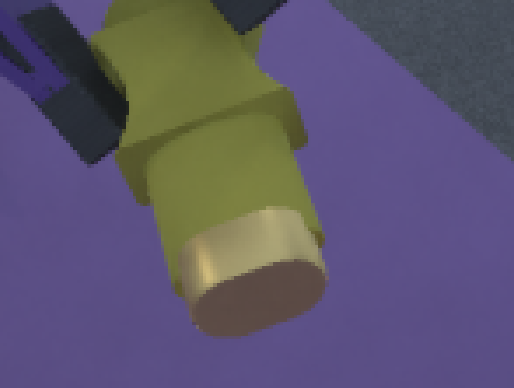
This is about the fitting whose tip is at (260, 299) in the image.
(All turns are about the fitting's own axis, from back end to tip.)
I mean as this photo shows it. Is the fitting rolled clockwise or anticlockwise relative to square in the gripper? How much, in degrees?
clockwise, 26°
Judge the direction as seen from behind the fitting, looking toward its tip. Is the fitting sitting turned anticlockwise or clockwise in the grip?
anticlockwise
